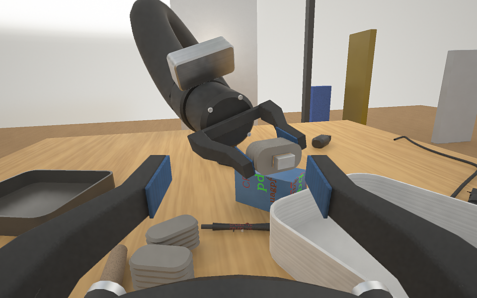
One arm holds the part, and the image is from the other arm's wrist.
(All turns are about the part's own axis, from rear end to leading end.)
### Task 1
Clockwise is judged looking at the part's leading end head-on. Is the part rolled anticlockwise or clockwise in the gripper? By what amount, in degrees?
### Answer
clockwise, 17°
